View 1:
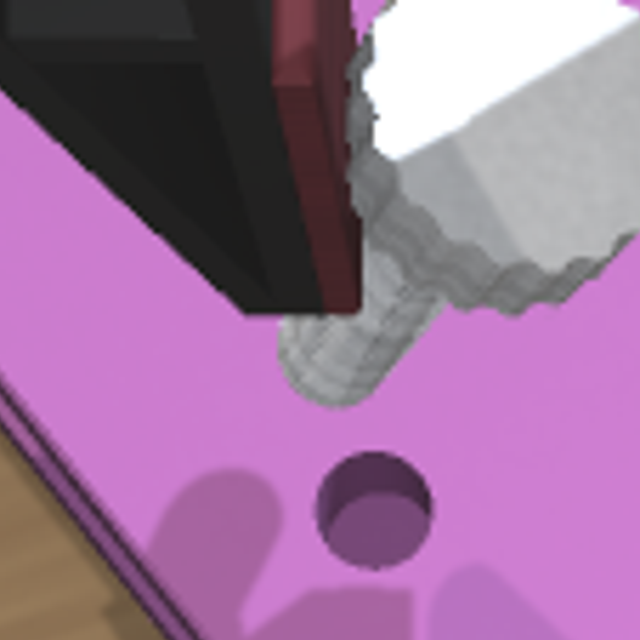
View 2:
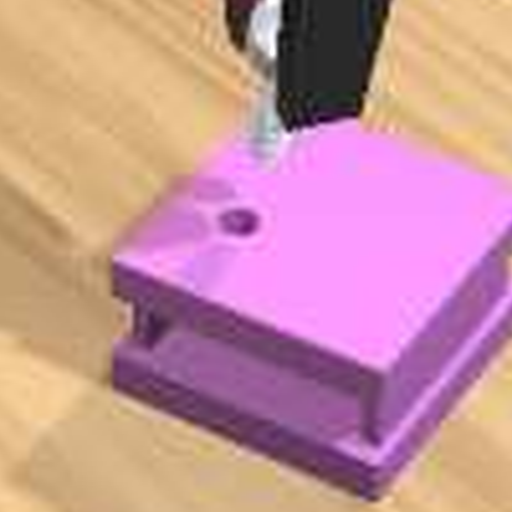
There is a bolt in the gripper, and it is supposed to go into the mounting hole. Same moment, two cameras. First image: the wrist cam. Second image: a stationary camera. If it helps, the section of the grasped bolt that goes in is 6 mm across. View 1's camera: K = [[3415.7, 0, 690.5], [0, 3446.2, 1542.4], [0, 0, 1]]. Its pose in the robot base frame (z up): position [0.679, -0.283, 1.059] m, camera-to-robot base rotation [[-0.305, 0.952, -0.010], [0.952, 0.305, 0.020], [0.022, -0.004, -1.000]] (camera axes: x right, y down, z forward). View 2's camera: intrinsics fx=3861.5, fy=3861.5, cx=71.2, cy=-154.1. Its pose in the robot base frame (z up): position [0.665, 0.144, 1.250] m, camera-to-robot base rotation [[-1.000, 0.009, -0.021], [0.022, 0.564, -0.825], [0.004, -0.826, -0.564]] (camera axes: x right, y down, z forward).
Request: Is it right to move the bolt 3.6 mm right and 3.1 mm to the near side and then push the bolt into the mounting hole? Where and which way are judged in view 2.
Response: No. That move goes the wrong way. Swing the bolt's upper end 7° left and 18° to the far side, pivoting on its bottom. Shift the bolt 3.6 mm left and 3.1 mm to the near side. Then guide it straight in.
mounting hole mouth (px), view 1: (374, 510)
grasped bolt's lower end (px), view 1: (329, 354)
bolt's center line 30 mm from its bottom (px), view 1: (503, 132)
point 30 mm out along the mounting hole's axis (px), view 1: (329, 317)
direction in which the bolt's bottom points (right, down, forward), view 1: [-0.36, 0.00, 0.93]
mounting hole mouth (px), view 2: (238, 222)
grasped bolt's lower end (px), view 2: (264, 148)
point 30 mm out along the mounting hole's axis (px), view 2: (244, 67)
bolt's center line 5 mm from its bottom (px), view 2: (269, 131)
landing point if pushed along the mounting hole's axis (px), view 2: (261, 210)
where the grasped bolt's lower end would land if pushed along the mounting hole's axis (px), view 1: (347, 430)
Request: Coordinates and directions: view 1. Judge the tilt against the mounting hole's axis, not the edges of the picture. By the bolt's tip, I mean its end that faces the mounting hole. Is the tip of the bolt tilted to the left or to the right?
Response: The tip is tilted to the left.
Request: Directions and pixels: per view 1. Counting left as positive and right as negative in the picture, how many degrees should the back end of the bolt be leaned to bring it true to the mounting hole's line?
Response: 19°
